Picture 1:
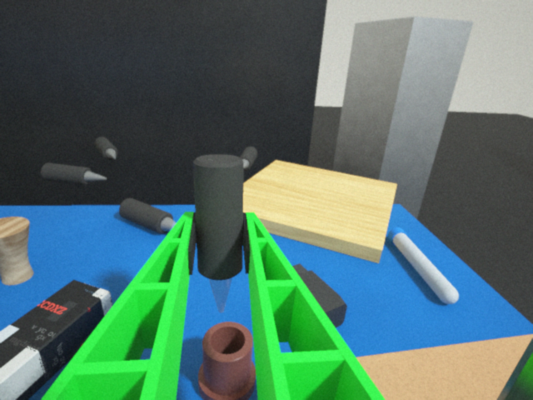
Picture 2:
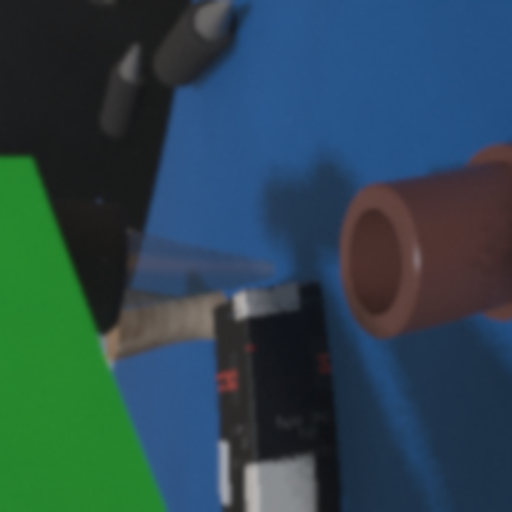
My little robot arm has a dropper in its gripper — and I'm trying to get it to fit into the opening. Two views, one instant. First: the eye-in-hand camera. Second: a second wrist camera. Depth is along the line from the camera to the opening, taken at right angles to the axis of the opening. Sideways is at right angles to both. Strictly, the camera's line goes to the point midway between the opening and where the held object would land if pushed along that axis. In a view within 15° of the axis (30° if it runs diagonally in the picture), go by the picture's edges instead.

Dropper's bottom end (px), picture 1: (221, 311)
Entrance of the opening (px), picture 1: (227, 339)
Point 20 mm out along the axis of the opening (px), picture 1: (228, 298)
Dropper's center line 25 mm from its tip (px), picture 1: (220, 250)
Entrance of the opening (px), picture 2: (373, 262)
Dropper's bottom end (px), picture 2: (271, 269)
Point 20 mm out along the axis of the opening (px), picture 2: (207, 285)
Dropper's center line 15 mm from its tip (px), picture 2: (141, 270)
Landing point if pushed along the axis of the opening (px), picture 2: (357, 256)
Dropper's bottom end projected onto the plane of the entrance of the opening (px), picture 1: (221, 333)

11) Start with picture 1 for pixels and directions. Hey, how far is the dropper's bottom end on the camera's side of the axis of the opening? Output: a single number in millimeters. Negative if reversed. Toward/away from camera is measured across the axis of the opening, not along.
-3.1

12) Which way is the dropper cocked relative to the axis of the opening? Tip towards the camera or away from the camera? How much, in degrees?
6 degrees towards

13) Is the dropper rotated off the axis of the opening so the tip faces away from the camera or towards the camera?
Towards

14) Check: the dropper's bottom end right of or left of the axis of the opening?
Left

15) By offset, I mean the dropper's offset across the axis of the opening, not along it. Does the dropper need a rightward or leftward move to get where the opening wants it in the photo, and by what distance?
Rightward, 2.6 mm

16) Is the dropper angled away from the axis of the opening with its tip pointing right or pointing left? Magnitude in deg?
1 degree right
